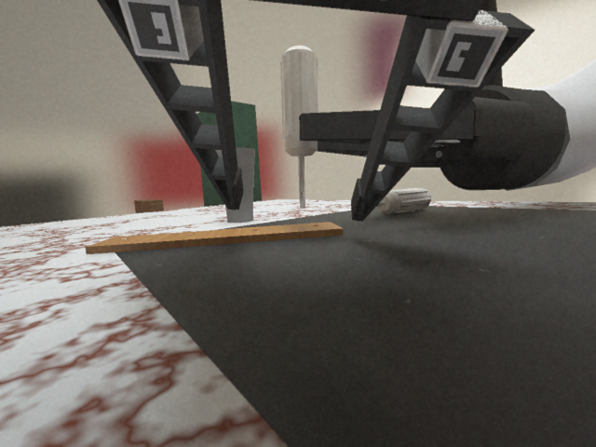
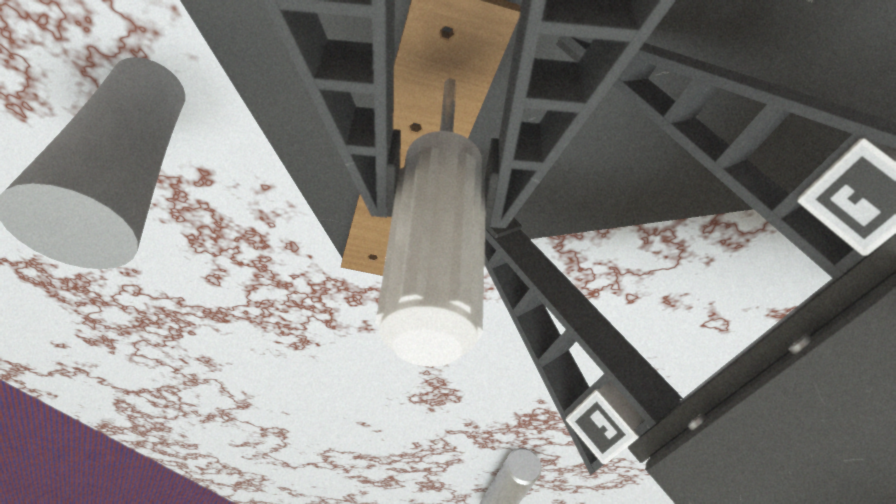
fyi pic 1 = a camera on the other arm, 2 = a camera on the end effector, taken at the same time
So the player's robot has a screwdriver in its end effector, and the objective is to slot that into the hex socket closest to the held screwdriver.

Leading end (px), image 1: (302, 208)
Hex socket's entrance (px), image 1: (315, 225)
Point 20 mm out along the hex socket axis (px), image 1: (313, 193)
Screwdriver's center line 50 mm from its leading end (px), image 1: (300, 123)
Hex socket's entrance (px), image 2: (447, 33)
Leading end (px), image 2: (450, 82)
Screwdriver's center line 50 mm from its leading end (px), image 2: (439, 204)
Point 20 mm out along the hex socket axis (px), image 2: (444, 74)
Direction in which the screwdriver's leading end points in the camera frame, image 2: [0.06, -0.75, 0.66]
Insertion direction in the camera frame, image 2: [0.04, -0.77, 0.64]
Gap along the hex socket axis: 12 mm
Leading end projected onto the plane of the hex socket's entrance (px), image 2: (452, 59)
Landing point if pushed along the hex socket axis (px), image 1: (303, 227)
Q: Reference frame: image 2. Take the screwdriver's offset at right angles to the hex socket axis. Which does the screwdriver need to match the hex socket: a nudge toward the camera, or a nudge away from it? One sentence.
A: It needs a nudge toward the camera.
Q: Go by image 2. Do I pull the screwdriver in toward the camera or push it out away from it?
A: Pull it in toward the camera, 9 mm.
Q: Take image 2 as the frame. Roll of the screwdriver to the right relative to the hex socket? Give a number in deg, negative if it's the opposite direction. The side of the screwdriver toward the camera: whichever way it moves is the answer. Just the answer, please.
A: 1
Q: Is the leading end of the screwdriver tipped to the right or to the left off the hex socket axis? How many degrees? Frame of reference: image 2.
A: Right, 1°
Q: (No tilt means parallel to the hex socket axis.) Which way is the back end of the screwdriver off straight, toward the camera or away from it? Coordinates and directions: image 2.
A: Toward the camera, by 2°.
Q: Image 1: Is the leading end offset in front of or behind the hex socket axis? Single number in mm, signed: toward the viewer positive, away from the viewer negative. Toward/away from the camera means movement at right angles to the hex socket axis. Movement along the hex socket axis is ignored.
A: 5
